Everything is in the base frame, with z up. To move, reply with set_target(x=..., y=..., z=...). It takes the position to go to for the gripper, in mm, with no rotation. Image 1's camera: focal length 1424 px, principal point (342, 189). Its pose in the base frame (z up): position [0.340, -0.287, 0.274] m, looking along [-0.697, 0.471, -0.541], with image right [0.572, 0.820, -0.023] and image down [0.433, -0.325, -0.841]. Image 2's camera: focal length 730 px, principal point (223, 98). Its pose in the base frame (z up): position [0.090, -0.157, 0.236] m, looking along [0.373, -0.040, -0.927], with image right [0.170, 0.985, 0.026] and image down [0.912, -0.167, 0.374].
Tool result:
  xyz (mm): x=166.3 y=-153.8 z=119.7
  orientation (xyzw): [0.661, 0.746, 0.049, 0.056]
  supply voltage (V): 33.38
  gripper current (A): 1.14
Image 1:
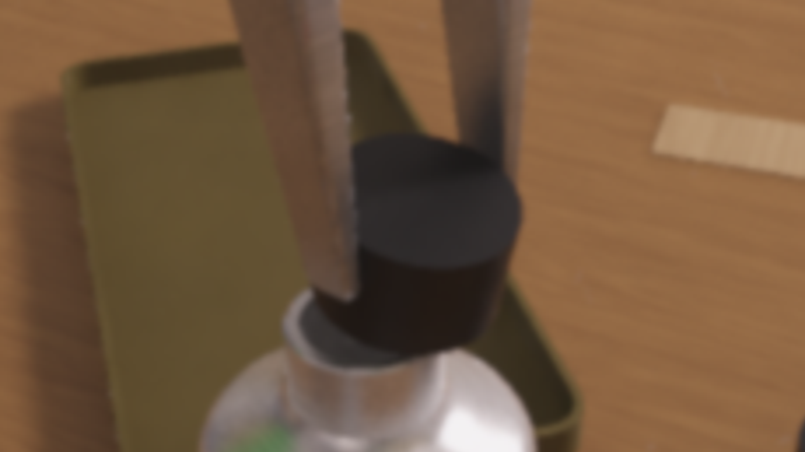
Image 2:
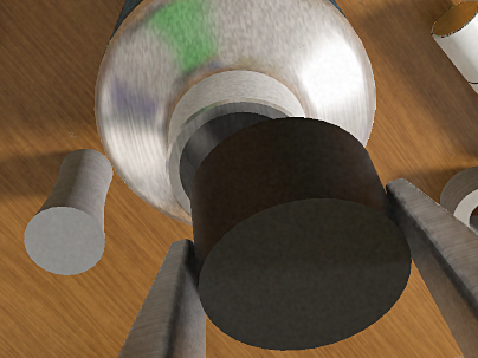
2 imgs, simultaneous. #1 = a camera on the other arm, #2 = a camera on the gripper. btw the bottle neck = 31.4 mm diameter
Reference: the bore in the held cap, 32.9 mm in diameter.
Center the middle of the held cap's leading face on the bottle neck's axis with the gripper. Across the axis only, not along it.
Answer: set_target(x=163.2, y=-161.2, z=119.7)
